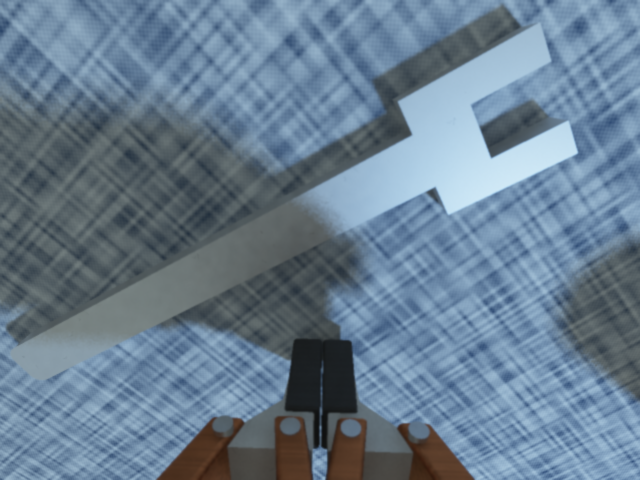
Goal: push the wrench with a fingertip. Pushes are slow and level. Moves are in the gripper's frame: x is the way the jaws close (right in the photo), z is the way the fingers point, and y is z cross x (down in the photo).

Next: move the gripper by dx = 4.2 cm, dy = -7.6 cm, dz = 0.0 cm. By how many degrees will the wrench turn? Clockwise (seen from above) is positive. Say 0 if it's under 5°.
-16
